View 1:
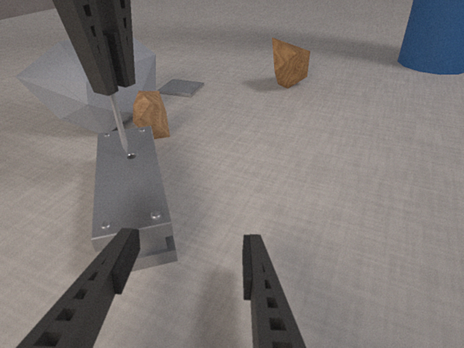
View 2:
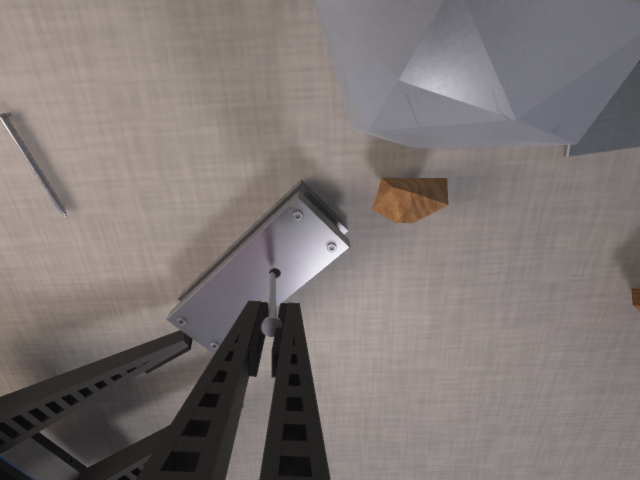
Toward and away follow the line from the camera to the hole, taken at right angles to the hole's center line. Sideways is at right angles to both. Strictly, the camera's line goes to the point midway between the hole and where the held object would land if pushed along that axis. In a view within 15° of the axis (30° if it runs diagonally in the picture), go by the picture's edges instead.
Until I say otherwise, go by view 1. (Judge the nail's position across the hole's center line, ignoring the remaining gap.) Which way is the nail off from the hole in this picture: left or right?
left

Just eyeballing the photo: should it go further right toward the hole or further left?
It should go further right.

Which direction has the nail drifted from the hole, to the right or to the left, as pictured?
It has drifted to the left.

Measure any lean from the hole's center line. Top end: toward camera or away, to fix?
toward
